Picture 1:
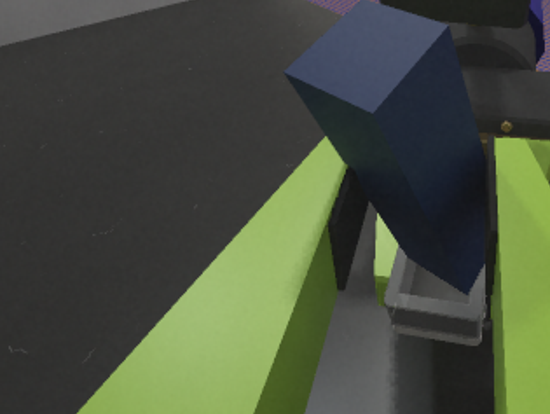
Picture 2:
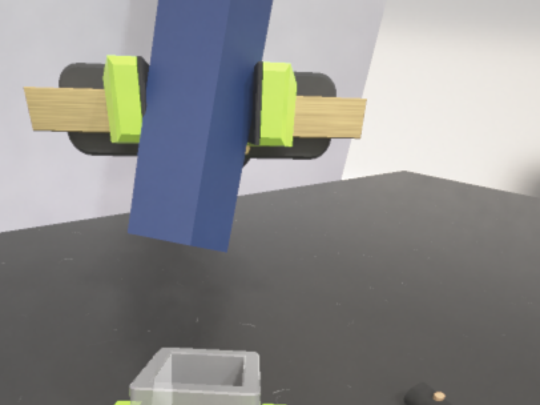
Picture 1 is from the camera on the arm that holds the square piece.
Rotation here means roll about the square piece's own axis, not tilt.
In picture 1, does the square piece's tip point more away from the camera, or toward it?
Away
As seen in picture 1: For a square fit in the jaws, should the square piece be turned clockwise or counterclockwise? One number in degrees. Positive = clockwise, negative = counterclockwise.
-30.4
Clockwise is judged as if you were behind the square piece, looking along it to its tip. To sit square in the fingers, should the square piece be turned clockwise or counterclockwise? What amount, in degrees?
30.4° counterclockwise
